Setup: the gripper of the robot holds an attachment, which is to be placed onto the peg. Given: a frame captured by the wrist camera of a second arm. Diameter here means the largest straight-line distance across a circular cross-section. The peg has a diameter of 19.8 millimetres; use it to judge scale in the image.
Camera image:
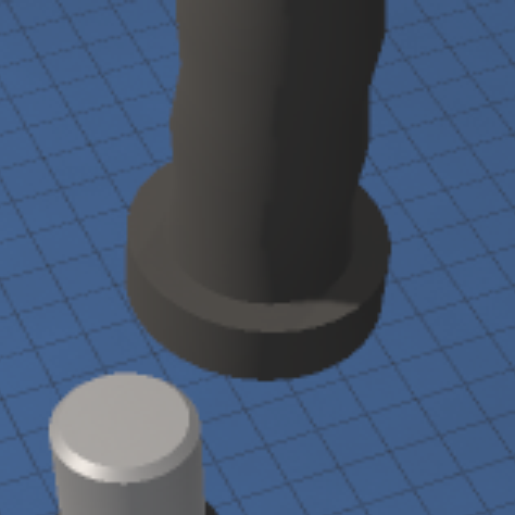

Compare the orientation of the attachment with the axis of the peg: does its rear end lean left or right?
right
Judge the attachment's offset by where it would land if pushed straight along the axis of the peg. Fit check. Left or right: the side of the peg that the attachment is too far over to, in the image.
Right
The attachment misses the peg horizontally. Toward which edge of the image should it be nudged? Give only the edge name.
left
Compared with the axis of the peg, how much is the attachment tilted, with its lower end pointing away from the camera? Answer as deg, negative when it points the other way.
2
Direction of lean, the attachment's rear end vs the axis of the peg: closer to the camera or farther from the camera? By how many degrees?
2° closer
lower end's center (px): [254, 286]
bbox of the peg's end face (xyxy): [58, 373, 188, 467]
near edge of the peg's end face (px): [125, 467]
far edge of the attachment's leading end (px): [247, 196]
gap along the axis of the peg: 20.7 mm
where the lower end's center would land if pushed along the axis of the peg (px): [257, 411]
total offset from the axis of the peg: 17.5 mm
